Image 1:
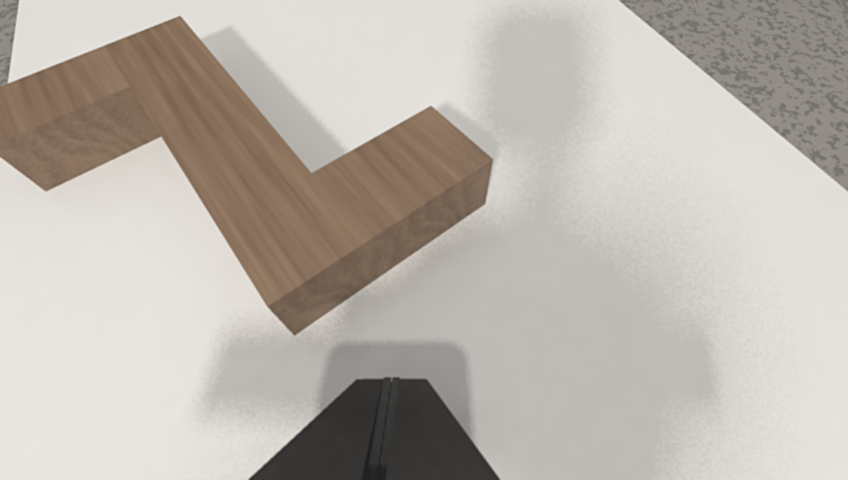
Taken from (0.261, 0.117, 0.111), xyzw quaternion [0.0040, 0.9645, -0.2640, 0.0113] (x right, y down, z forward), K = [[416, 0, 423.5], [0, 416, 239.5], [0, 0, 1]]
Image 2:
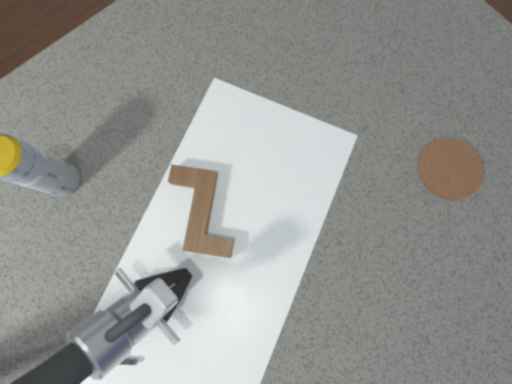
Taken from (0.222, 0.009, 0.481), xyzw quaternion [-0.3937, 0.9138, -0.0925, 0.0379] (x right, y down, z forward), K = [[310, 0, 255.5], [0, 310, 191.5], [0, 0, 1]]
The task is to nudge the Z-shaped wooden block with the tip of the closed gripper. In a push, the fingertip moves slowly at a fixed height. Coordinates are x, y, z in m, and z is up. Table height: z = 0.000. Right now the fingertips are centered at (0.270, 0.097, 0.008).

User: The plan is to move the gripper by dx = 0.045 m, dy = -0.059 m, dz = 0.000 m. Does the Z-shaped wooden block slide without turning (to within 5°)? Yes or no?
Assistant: Yes

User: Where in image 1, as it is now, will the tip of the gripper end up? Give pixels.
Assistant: (254, 192)

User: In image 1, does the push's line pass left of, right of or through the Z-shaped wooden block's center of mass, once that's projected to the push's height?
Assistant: Through it
